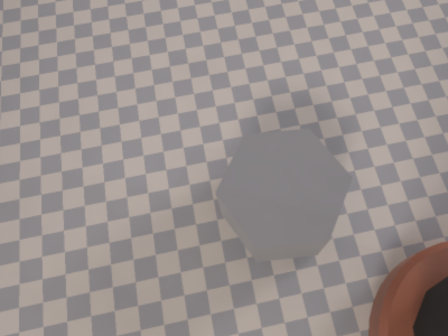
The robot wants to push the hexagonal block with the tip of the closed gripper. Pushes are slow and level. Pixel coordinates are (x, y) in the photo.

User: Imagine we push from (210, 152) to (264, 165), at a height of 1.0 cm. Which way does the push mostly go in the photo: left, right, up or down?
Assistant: right

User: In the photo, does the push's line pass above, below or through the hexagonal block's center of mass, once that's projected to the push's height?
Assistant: Above it

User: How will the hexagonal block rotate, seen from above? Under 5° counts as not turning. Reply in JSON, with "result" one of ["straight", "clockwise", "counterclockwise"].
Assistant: {"result": "clockwise"}
